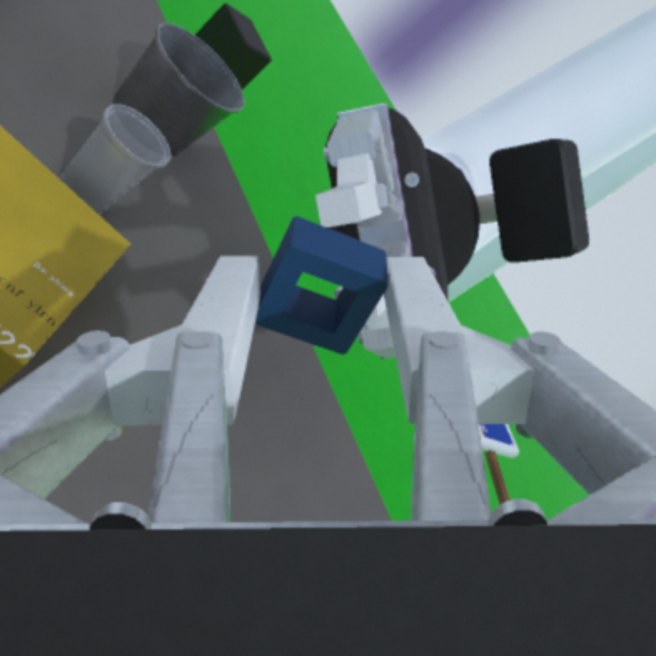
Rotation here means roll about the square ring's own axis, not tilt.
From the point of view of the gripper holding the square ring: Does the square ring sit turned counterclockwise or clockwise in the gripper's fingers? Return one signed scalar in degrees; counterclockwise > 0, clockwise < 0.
-23

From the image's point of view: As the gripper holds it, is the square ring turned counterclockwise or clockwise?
Clockwise

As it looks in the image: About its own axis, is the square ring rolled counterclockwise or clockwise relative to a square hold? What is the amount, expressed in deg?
23 degrees clockwise

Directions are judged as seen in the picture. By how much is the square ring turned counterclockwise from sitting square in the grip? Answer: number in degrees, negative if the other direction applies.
-23
